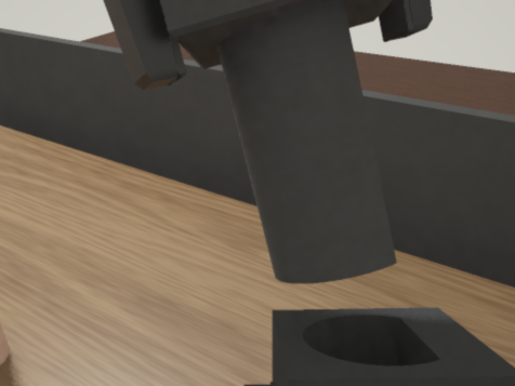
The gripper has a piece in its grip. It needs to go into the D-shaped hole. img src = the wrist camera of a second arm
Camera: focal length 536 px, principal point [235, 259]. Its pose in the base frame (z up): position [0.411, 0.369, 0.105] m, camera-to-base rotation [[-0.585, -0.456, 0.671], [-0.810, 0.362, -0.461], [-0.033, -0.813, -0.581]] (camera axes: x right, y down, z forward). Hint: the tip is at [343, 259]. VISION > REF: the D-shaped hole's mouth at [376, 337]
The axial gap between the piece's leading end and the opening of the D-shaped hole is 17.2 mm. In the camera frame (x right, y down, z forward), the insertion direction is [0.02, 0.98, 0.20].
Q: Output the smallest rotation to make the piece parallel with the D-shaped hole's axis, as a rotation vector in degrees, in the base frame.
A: [10, -7, -5]
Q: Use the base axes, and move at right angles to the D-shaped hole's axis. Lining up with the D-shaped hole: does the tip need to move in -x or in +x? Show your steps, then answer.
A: Move right ≈ 8.0 mm, along [-0.74, -0.67, 0.08]
Move away from the camera ≈ -4.0 mm, along [0.60, -0.70, -0.40]
x: 8.0 × -0.74 + -4.0 × 0.6 = -8.3 mm
Answer: -x
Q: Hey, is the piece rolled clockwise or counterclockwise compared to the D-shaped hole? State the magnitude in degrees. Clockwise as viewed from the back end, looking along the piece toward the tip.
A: Clockwise, 3 degrees
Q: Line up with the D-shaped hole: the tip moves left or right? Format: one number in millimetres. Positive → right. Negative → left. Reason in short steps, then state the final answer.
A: Tip at [343, 259], D-shaped hole at [376, 337]
Gap along the axis ≈ 17.2 mm
Pushed straight in, it lands at [341, 329]
Its miss has a component of 34.8 px left
Scale that way ≈ 4.34 px/mm
Offset = 34.8 / 4.34 = 8.0 mm
Answer: 8.0
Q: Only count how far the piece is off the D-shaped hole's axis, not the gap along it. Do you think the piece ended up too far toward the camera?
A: No
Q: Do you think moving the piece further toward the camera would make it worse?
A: No
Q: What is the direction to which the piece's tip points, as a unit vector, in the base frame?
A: [-0.45, 0.05, -0.89]
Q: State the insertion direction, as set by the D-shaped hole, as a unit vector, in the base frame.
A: [-0.32, 0.25, -0.91]
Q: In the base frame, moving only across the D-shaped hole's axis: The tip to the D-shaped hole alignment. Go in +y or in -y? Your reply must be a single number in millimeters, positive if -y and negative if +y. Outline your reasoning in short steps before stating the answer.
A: Move right ≈ 8.0 mm, along [-0.74, -0.67, 0.08]
Move away from the camera ≈ -4.0 mm, along [0.60, -0.70, -0.40]
y: 8.0 × -0.67 + -4.0 × -0.7 = -2.6 mm
Answer: 2.6
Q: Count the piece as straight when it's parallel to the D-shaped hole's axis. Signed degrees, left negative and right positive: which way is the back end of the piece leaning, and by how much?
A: -13°
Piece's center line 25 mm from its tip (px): [319, 155]
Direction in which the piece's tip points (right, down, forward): [0.25, 0.95, 0.19]
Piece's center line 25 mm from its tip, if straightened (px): [345, 151]
